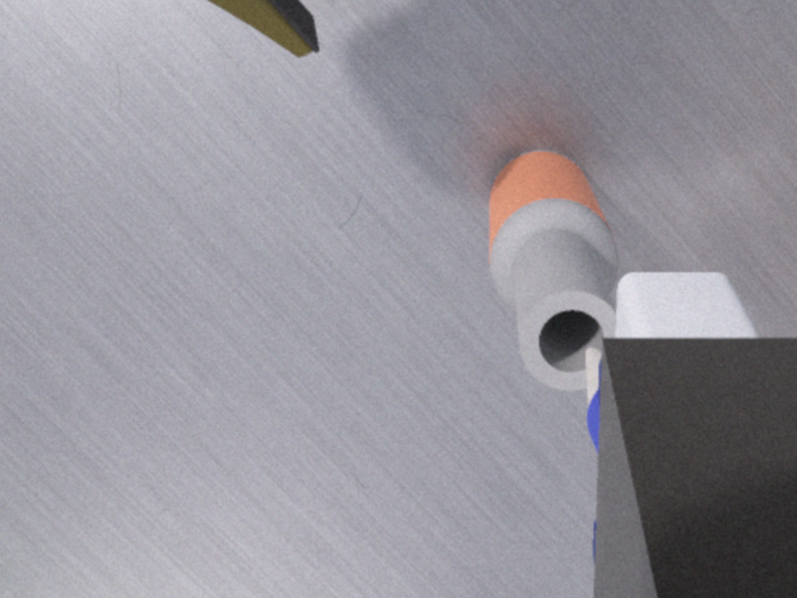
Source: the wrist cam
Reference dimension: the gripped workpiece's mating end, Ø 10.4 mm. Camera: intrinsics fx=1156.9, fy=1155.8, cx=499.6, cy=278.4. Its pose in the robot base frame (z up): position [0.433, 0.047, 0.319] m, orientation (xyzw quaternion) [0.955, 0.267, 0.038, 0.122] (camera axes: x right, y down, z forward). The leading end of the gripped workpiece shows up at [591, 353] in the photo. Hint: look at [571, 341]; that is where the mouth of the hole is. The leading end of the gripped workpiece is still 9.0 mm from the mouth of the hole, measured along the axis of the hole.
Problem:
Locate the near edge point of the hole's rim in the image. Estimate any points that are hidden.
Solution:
[564, 310]
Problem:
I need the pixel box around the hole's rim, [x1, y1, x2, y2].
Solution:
[538, 309, 604, 372]
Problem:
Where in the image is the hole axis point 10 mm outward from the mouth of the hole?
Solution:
[575, 360]
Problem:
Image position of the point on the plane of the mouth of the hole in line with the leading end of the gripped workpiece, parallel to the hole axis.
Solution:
[587, 336]
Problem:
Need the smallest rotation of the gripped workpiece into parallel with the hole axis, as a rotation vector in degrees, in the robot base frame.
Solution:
[8, 4, 0]
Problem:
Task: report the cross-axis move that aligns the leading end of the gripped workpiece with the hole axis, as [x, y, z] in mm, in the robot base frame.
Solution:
[-1.9, -2.1, 0.0]
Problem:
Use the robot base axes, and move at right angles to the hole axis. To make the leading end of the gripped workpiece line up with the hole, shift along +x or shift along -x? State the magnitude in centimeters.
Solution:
0.19 cm -x
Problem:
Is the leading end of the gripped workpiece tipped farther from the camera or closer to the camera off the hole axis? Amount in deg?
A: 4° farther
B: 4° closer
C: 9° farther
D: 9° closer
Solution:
C
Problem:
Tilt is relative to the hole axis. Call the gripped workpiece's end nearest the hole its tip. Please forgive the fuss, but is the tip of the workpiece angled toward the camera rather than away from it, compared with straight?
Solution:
No
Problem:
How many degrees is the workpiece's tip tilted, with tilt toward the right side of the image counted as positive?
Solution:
-3°
